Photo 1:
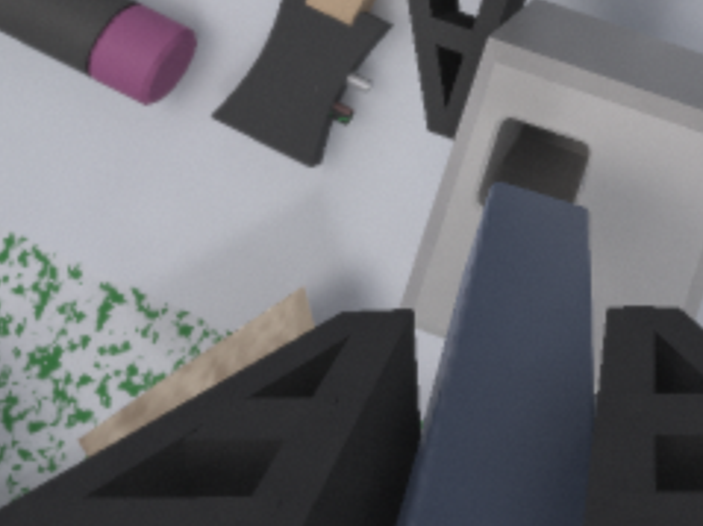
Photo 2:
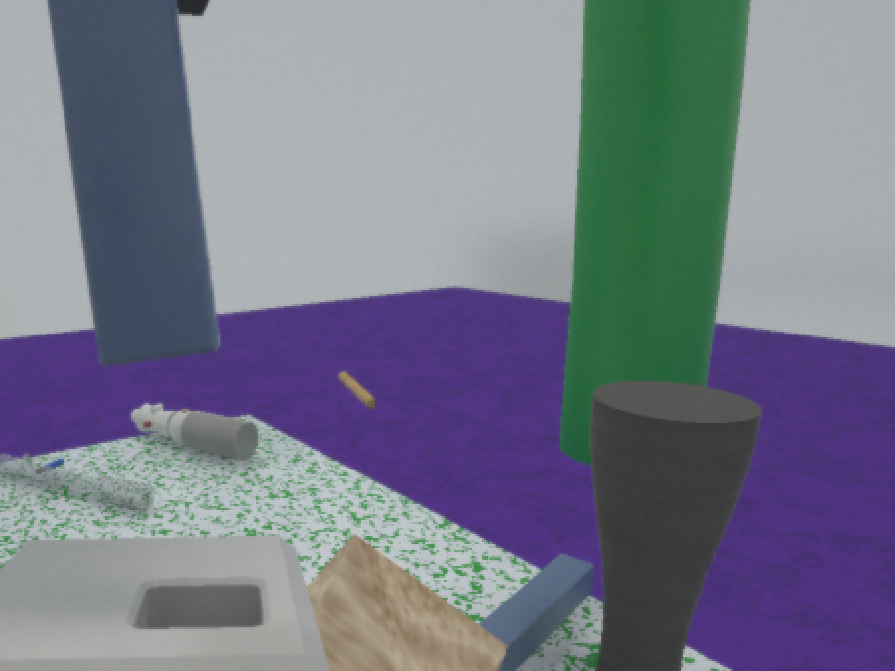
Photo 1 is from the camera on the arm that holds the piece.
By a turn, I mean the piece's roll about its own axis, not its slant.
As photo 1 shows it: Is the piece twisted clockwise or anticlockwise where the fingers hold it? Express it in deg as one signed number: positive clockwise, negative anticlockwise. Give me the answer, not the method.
19
